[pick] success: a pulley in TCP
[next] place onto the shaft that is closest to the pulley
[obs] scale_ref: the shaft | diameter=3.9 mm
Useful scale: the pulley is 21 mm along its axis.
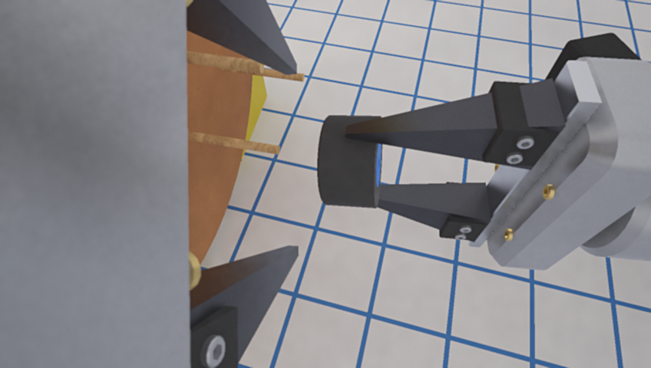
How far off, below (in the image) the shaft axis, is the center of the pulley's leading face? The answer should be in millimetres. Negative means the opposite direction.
1.0
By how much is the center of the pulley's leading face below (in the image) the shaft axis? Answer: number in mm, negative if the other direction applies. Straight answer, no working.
1.0
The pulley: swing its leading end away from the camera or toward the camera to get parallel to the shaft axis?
toward
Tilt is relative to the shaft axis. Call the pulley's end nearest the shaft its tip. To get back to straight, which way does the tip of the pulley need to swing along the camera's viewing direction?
Toward the camera
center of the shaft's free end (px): (278, 150)
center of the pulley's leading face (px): (327, 160)
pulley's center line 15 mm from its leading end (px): (363, 161)
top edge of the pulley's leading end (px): (329, 115)
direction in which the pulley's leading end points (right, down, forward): [-0.98, -0.05, 0.21]
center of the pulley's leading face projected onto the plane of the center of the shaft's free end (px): (277, 152)
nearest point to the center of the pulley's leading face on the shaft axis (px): (327, 158)
